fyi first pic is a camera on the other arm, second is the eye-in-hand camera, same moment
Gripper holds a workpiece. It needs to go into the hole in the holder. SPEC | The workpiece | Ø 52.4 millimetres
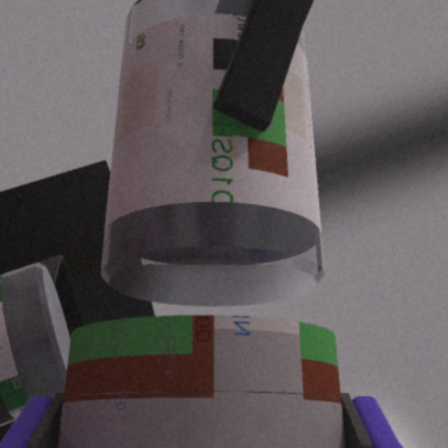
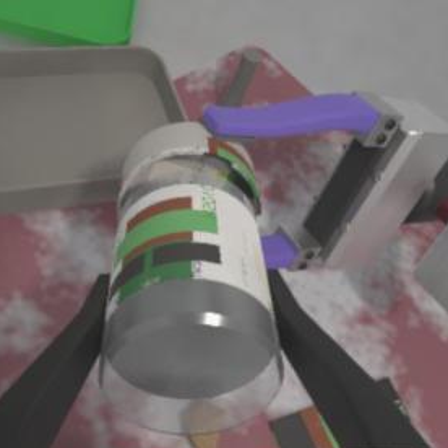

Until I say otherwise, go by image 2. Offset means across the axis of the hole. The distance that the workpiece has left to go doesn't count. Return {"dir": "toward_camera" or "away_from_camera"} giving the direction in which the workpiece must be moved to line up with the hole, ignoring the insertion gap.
{"dir": "away_from_camera"}
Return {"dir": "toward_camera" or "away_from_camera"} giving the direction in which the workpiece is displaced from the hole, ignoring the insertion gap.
{"dir": "toward_camera"}
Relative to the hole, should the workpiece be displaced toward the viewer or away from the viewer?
Away from the viewer
